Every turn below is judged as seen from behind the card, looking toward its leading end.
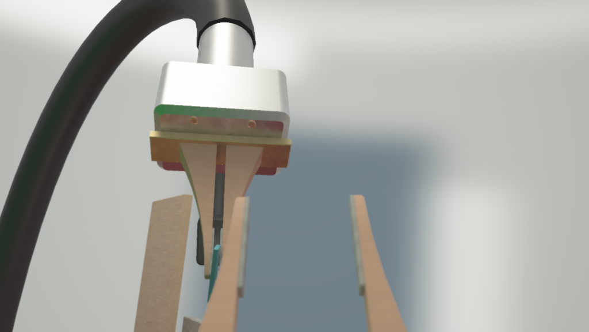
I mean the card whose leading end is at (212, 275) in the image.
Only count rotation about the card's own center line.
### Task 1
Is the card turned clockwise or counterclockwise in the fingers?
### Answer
counterclockwise

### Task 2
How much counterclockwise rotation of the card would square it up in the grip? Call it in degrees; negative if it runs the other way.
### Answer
-3.9
